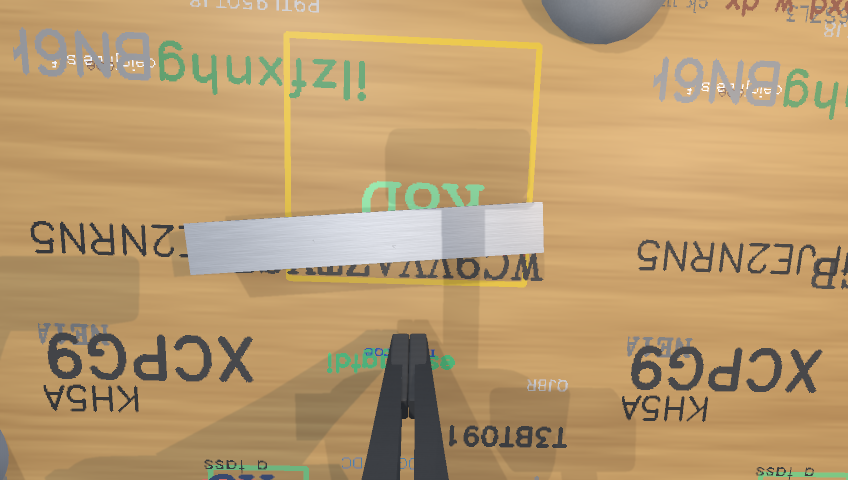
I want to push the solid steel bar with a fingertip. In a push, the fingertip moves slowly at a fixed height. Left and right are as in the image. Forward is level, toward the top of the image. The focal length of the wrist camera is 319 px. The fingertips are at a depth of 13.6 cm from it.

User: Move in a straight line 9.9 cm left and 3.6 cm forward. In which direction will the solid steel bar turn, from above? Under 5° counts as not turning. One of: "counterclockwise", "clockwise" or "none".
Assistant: none
